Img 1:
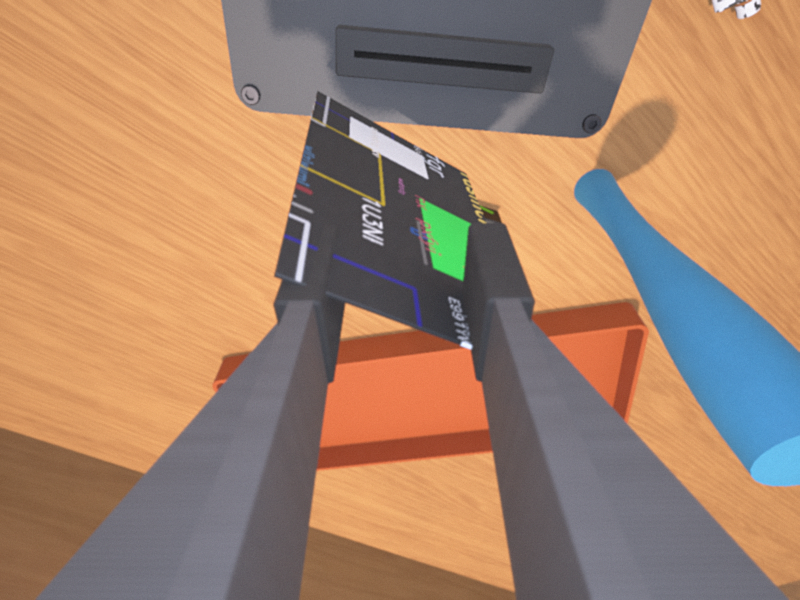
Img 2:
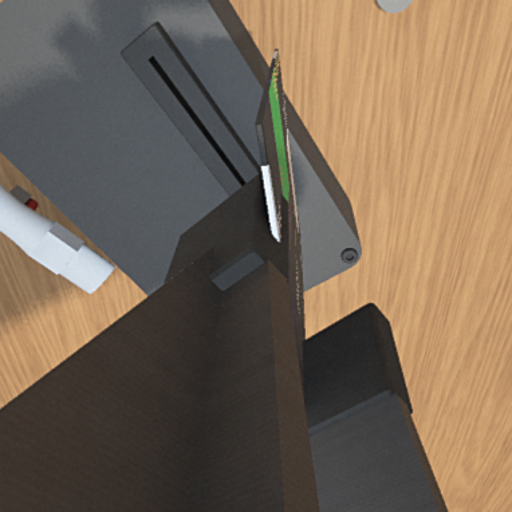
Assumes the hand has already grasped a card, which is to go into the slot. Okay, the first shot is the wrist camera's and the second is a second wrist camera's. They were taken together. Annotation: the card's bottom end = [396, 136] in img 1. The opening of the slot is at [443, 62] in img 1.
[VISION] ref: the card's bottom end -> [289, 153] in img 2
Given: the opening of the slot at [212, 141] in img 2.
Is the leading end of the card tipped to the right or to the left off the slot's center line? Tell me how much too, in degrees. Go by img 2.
1° right

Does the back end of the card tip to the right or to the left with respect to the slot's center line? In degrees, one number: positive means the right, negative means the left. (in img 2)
-1

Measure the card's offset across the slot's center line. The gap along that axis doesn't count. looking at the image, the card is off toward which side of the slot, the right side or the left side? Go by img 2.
the right side

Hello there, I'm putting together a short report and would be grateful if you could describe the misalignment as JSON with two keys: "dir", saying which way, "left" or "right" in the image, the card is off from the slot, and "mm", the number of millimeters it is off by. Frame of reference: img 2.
{"dir": "right", "mm": 23.2}

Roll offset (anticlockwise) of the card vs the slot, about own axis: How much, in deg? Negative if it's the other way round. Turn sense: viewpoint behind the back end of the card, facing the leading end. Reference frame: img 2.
-26

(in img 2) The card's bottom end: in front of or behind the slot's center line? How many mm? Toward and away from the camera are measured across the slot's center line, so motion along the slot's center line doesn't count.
5.3 mm in front

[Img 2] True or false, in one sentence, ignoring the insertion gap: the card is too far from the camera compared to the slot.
False, it is not too far from the camera.

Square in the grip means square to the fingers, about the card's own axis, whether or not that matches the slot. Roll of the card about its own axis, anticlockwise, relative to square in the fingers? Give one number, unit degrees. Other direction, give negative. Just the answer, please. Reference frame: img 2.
-31

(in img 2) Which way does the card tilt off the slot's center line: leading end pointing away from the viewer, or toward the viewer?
away

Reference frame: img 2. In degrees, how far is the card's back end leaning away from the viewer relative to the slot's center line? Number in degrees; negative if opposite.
-5
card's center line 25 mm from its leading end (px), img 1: [402, 171]
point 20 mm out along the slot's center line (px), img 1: [449, 77]
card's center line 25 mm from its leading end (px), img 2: [289, 181]
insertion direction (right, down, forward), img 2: [0.00, -0.63, 0.78]
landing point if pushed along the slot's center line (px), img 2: [289, 141]
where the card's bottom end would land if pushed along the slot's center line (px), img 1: [397, 125]

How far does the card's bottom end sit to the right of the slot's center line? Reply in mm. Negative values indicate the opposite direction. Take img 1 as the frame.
-14.4

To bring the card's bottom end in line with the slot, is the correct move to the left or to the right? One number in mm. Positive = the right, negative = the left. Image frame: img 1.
14.4

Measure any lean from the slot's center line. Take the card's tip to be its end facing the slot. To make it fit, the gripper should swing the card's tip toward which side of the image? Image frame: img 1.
Right

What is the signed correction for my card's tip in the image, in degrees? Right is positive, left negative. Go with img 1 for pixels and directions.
4°
